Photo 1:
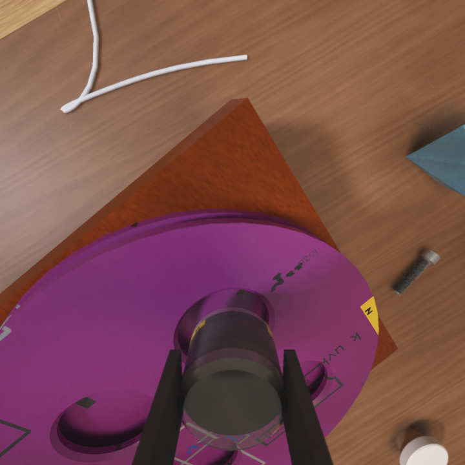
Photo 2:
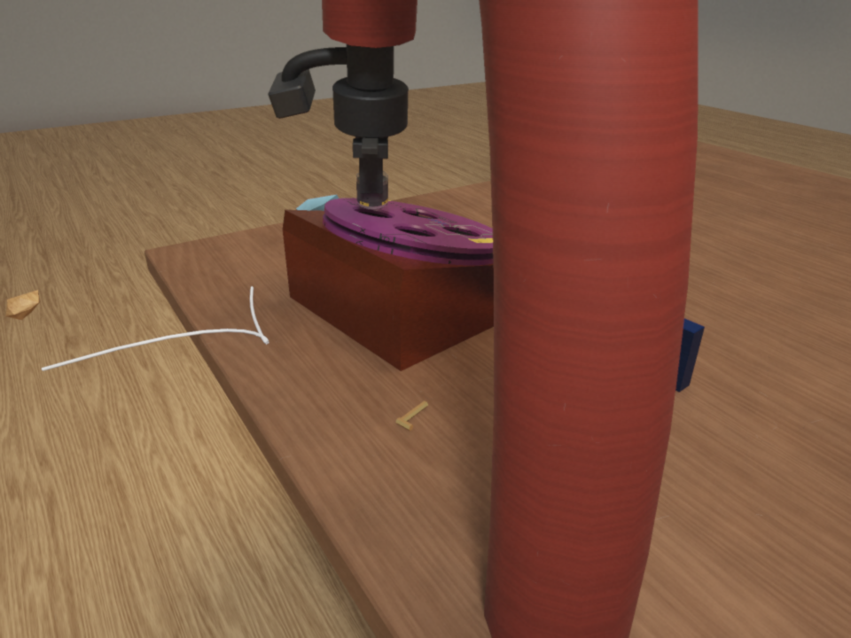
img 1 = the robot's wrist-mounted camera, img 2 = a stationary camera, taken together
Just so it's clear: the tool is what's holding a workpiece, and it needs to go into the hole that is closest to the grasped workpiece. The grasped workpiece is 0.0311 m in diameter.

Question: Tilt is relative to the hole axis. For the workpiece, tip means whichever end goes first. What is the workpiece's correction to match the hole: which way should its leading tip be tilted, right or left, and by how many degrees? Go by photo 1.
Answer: Left, 13 degrees
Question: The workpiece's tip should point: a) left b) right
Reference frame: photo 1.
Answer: a
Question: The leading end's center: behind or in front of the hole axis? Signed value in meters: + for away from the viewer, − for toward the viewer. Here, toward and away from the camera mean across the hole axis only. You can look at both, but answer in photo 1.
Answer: -0.003
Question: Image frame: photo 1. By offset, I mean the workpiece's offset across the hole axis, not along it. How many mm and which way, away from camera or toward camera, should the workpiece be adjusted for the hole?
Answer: 3 mm away from the camera.
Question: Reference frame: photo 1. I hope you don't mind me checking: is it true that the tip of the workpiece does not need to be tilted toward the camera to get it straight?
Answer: No
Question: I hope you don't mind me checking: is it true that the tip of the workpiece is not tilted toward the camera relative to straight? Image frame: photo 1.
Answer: Yes
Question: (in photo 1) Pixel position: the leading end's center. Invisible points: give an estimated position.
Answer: (232,341)
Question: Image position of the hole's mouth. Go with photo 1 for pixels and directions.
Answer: (226,332)
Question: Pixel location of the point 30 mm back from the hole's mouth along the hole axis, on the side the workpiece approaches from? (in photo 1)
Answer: (252,398)
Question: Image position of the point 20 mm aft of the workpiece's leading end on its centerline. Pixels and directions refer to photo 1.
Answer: (232,380)
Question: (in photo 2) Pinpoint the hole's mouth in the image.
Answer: (374,212)
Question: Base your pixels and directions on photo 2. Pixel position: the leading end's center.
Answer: (372,203)
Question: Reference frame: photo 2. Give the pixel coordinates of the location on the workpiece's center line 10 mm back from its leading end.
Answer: (372,194)
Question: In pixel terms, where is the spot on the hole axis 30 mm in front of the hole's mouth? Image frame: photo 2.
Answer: (379,182)
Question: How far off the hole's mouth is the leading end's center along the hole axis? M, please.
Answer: 0.008 m
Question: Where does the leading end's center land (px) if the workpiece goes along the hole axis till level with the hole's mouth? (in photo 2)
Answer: (371,211)
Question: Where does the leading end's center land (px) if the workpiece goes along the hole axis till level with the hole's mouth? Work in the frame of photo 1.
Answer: (226,327)
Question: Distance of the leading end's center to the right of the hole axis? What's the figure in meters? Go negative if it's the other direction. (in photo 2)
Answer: -0.003
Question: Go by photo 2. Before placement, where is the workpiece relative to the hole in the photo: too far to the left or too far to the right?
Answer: It's too far to the left.
